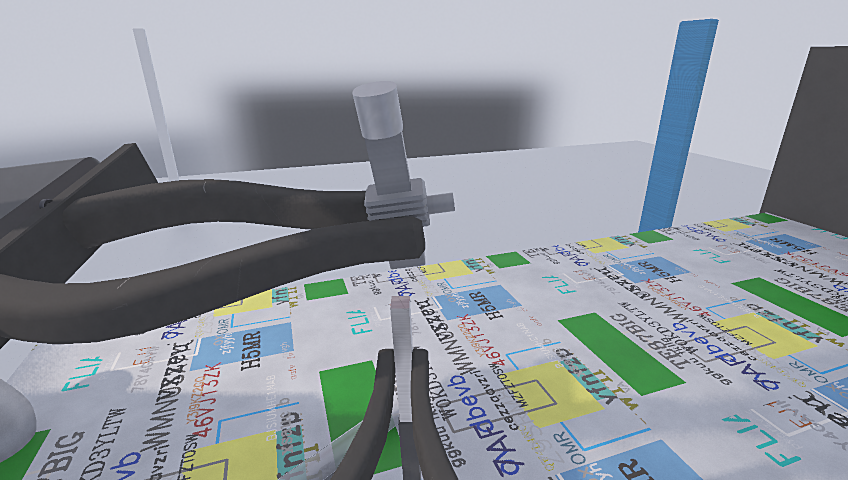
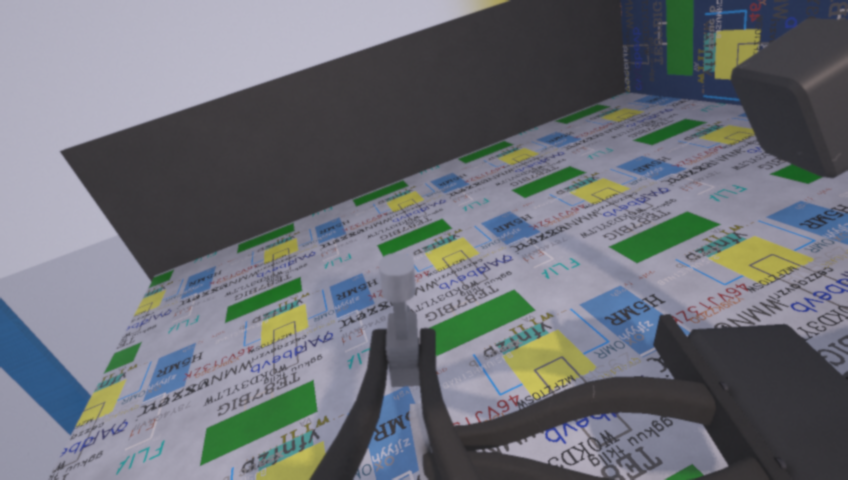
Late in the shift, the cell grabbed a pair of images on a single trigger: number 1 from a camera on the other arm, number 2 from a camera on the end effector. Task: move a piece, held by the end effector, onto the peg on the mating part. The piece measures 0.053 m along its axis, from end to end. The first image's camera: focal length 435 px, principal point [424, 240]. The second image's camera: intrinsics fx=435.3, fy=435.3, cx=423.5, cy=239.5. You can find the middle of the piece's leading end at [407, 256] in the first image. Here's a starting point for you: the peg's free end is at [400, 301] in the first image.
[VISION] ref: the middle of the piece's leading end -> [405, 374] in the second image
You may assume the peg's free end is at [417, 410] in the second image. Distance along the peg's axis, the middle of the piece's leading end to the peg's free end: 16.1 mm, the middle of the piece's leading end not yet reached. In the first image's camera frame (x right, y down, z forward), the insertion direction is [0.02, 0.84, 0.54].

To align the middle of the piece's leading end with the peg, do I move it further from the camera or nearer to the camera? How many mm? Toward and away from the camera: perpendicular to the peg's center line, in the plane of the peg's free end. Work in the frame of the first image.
Nearer, 2.4 mm
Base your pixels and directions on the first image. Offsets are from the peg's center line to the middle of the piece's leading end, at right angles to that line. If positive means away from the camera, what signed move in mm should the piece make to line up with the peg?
-2.4 mm
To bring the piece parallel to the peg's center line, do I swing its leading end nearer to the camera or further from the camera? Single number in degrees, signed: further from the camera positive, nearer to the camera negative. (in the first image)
-4
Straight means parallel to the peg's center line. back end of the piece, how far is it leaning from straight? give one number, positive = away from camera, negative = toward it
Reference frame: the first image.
-4°
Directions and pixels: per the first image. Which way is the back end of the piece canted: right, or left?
It's canted left.
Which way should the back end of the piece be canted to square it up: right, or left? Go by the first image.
It should be canted right.
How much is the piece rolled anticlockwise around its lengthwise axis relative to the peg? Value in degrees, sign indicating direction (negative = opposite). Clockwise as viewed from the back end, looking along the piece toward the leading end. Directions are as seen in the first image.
3
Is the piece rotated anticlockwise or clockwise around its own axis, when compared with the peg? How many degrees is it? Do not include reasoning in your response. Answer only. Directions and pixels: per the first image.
Anticlockwise, 3°
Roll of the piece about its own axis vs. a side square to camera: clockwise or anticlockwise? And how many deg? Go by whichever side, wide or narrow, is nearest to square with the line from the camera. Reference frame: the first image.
Clockwise, 7°
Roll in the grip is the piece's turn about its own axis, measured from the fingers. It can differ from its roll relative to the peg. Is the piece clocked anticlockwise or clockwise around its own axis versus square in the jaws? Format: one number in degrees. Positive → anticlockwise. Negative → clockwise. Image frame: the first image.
3
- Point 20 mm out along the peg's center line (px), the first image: [396, 251]
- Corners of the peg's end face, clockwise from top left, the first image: [391, 295], [410, 295], [409, 308], [390, 308]
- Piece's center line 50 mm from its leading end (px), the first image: [376, 99]
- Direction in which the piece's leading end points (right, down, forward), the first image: [0.13, 0.79, 0.60]
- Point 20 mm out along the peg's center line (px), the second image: [411, 372]
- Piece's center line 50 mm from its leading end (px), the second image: [397, 270]
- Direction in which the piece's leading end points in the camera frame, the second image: [0.03, 0.81, 0.59]
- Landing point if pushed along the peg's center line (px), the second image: [411, 404]
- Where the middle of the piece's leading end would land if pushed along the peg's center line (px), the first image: [410, 296]
